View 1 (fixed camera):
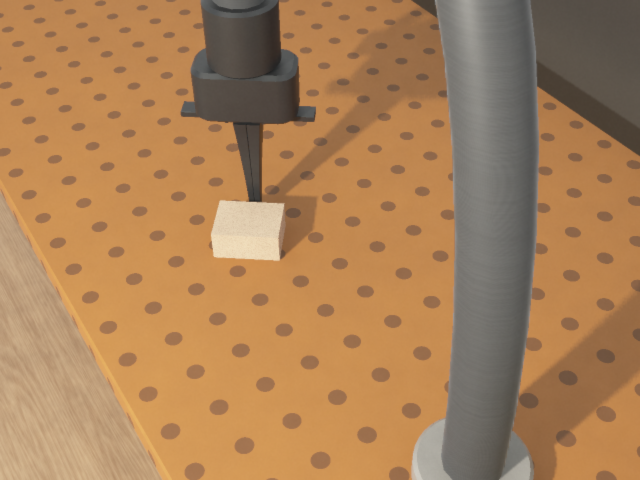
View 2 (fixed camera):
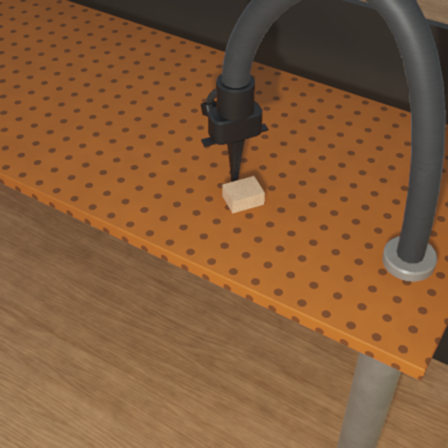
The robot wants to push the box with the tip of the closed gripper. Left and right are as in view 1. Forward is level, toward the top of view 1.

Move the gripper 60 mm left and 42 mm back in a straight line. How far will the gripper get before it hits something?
About 18 mm
